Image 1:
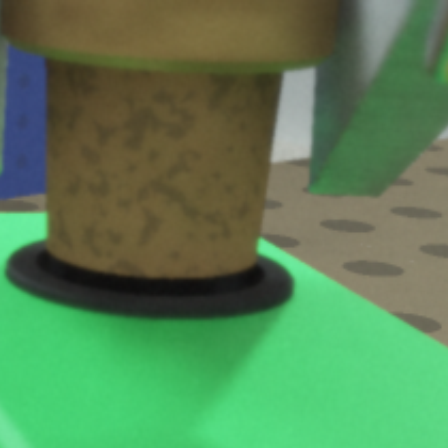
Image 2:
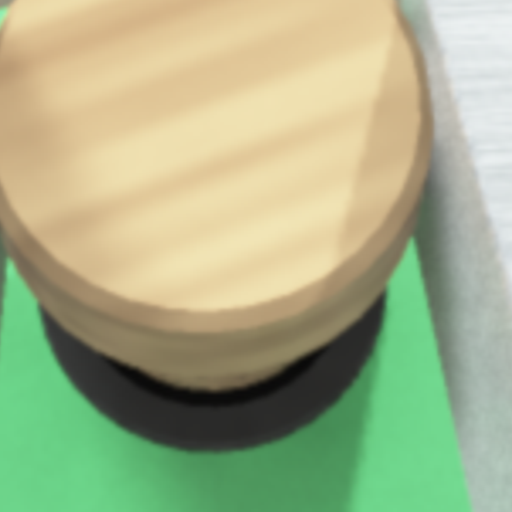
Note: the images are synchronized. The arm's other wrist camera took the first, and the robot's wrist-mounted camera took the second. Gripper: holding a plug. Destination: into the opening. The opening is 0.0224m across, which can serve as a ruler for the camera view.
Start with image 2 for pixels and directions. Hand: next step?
It's lined up and straight, so guide it straight in.

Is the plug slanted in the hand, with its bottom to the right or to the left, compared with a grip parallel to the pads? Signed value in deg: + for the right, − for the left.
0

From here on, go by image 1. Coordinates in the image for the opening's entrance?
[150, 265]

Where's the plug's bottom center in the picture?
[151, 249]

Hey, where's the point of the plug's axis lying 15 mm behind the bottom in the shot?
[163, 85]

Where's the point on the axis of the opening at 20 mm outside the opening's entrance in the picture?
[166, 44]

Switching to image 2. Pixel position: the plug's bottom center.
[210, 257]

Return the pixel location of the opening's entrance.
[211, 263]

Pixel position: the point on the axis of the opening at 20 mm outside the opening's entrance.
[206, 159]

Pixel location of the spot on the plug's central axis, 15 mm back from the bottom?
[206, 180]

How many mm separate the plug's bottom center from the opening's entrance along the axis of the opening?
1.5 mm

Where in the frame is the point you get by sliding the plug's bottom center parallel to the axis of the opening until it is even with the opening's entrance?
[211, 264]

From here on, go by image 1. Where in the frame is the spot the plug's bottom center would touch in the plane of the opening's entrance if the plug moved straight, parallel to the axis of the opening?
[150, 265]
